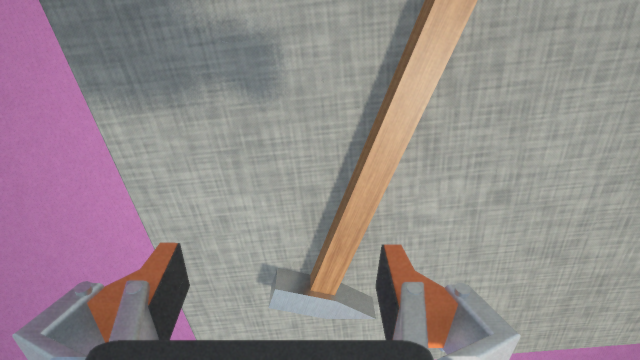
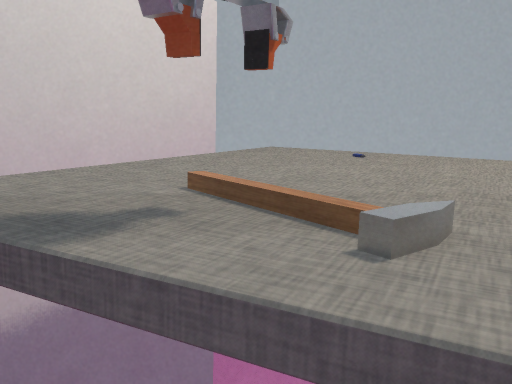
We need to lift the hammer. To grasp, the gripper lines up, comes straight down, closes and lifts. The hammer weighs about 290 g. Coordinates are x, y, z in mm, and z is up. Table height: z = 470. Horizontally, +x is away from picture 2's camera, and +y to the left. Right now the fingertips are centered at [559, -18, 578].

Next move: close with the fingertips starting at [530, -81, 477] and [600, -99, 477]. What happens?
It's held firmly, and lifts cleanly.
